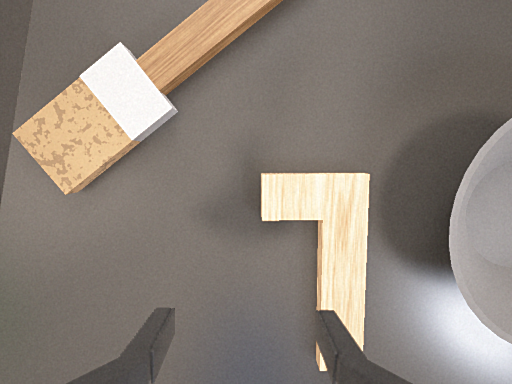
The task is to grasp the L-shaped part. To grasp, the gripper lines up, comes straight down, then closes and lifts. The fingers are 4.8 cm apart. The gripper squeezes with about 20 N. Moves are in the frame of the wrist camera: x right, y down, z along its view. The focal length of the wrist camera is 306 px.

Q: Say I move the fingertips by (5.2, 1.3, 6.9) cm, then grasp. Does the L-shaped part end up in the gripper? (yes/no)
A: yes

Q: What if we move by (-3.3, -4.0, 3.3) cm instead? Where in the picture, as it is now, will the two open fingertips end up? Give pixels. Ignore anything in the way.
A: (121, 201) and (228, 204)

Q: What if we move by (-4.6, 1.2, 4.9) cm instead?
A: (108, 304) and (204, 305)

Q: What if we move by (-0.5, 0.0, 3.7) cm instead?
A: (186, 287) and (289, 288)

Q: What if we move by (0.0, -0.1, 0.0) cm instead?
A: (175, 316) and (314, 318)

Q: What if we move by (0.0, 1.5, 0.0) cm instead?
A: (175, 365) and (314, 366)

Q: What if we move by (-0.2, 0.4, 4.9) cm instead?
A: (196, 288) and (291, 289)

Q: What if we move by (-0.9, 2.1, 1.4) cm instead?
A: (161, 360) and (285, 361)
